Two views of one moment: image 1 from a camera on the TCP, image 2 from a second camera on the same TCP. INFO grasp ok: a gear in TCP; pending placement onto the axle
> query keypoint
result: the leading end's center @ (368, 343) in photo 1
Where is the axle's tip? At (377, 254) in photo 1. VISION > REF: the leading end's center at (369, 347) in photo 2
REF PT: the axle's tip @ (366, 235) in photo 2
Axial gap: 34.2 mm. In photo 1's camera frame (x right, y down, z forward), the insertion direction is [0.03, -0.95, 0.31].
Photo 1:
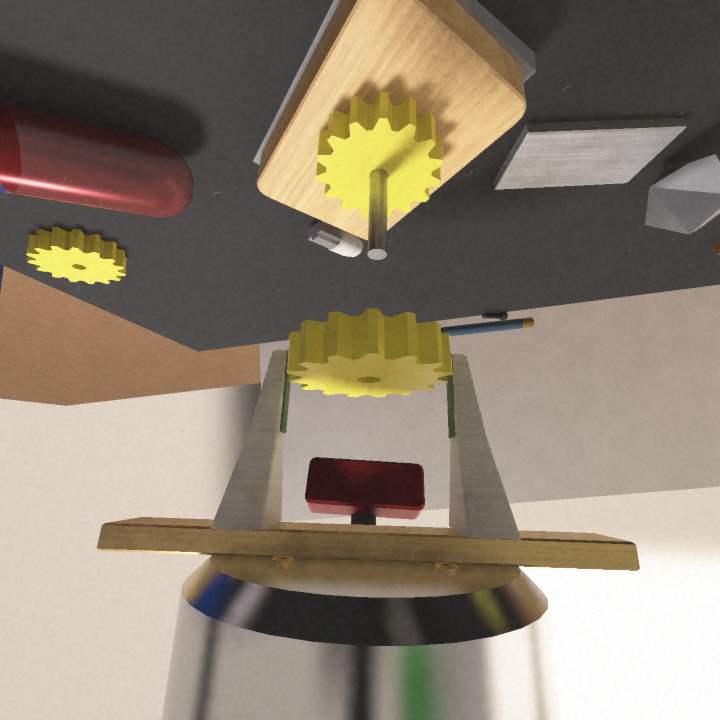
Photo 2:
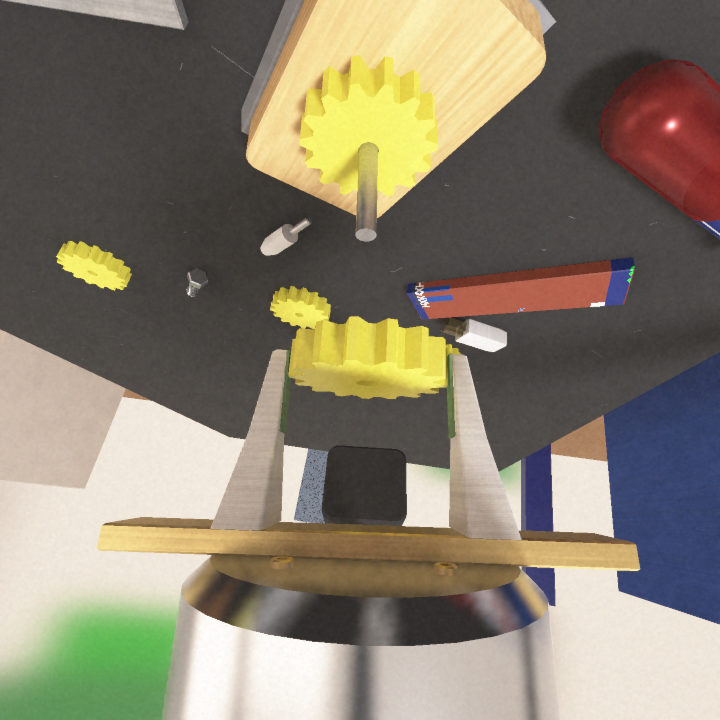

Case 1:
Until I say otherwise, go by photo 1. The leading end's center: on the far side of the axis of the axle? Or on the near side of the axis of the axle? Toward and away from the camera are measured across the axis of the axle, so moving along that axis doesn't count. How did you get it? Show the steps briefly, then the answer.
Photo 1: leading end at (368, 343), axle at (377, 254)
Photo 2: leading end at (369, 347), axle at (366, 235)
Let g be the gap along the axis, d the offset away from photo 1's camera, and s the offset to the right in photo 1
s ≈ -1.9 mm
In photo 1 it looks 24.7 mm out along the axis: 0.83 g + 0.55 d = 24.7
In photo 2 it looks 31.8 mm out along the axis: 0.81 g - 0.58 d + 0.02 s = 31.8
Solving: g = 34.3 mm, d = -6.9 mm
So: near side
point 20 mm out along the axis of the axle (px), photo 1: (376, 309)
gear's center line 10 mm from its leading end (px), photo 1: (369, 376)
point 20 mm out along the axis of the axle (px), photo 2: (364, 293)
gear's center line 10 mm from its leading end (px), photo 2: (367, 380)
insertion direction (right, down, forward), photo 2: [0.03, -0.96, 0.29]
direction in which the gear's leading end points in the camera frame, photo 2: [0.06, -0.95, 0.29]
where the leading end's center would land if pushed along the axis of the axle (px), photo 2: (372, 248)
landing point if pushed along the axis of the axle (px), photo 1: (371, 242)

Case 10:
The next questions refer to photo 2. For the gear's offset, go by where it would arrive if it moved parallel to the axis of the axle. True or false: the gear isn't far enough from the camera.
False
